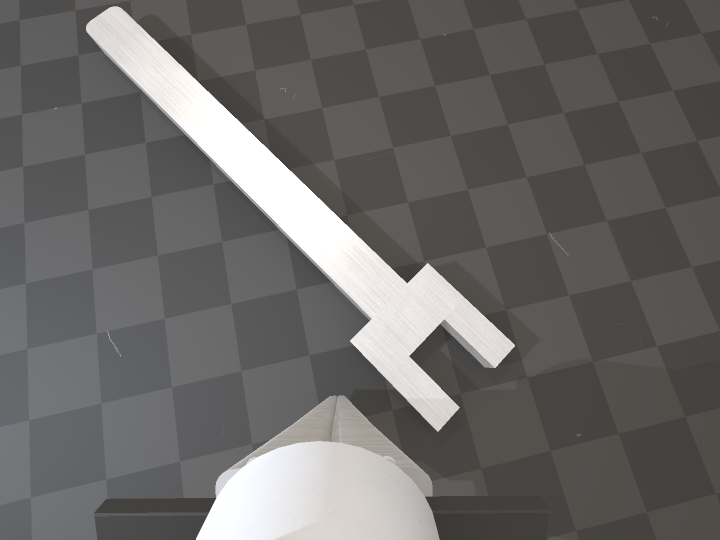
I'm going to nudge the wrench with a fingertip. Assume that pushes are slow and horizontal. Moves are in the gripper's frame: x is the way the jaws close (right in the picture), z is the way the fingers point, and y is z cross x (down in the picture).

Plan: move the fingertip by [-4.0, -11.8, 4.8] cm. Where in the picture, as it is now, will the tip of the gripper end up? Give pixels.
[263, 152]

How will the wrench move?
It slides along with almost no turn.
